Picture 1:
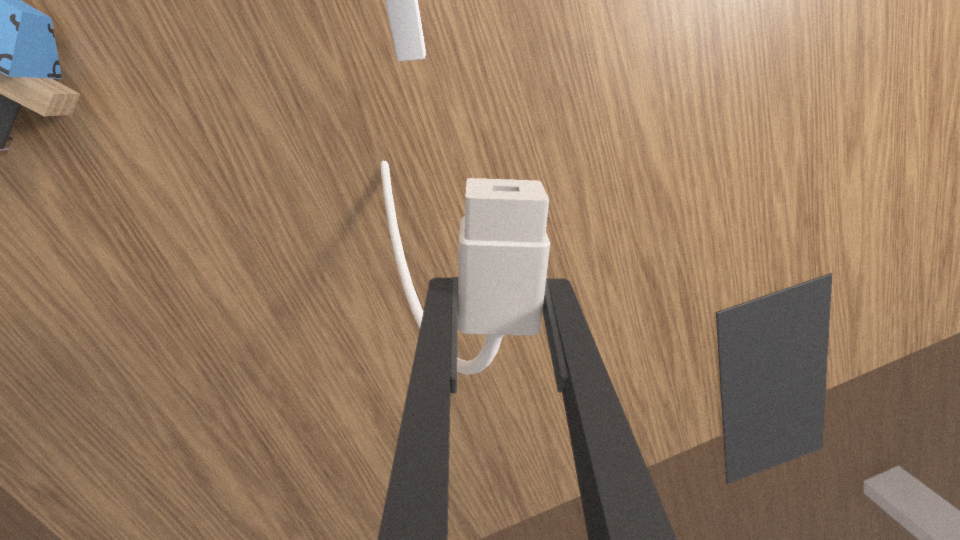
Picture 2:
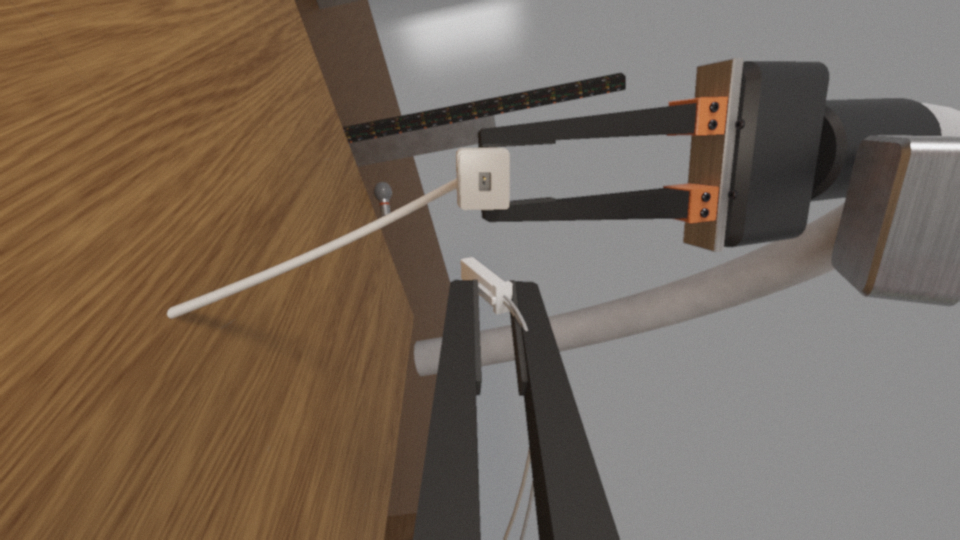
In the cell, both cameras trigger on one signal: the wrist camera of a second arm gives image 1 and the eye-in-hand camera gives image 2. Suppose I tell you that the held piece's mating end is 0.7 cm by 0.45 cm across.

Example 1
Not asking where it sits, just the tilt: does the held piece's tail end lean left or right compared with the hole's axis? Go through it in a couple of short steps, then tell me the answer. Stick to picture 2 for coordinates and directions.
Tip at (466, 267)
20 mm back along its center line: (494, 291)
If it were straight, that would be at (468, 286)
The difference has a component of 26.3 px right
At about 3.45 px/mm, that's 26.3 / 3.45 = 7.6 mm
Its tail end leans asin(7.6 / 20) = 22° that way, so its tip points left
Answer: right
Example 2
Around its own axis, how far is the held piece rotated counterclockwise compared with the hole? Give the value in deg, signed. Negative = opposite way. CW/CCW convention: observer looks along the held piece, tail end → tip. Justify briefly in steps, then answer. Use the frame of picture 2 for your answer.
Across its tip, its midline runs from (460, 269) to (473, 266)
Matched to the hole, that would run from (460, 268) to (473, 266)
So it's rolled about 2° counterclockwise
Answer: 2
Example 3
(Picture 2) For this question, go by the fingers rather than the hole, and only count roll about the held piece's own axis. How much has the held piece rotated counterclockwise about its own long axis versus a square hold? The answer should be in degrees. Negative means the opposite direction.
4
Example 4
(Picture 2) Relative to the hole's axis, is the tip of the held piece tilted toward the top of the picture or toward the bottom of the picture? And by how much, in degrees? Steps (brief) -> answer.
Tip at (466, 267)
20 mm back along its center line: (494, 291)
If it were straight, that would be at (468, 286)
The difference has a component of 6.7 px toward the bottom of the picture
At about 3.29 px/mm, that's 6.7 / 3.29 = 2.0 mm
Its tail end leans asin(2.0 / 20) = 6° that way, so its tip points toward the top of the picture
Answer: up, 6 degrees
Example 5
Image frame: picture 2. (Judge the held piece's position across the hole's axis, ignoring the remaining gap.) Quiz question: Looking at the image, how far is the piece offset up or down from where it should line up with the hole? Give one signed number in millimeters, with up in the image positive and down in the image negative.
-25.4 mm
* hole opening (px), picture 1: (505, 188)
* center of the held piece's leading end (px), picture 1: (411, 56)
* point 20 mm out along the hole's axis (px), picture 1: (510, 110)
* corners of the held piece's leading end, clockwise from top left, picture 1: (398, 54), (425, 51), (425, 59), (397, 62)
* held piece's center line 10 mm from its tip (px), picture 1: (404, 14)
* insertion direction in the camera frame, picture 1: [-0.04, 0.90, 0.44]
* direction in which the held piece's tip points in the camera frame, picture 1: [0.06, 0.66, 0.75]
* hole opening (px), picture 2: (484, 181)
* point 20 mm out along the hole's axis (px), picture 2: (488, 186)
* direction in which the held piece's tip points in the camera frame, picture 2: [-0.43, -0.33, 0.84]
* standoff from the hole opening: 30.9 mm
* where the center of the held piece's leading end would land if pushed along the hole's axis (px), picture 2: (464, 246)
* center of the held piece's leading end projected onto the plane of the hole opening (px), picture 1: (415, 177)
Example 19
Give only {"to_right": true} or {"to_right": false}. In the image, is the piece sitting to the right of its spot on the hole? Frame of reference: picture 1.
{"to_right": false}
